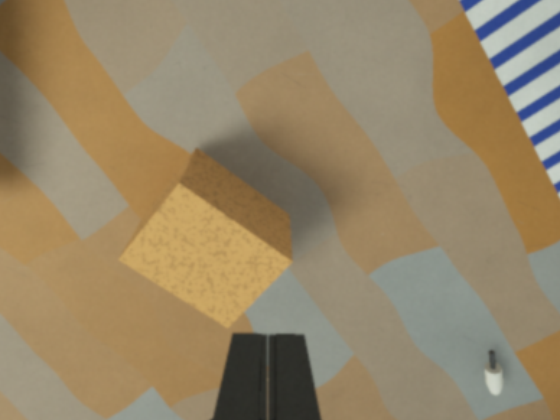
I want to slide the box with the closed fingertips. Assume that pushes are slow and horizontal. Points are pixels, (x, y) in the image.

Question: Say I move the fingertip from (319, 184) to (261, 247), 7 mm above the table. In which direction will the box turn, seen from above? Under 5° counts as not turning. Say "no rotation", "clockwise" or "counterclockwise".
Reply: clockwise
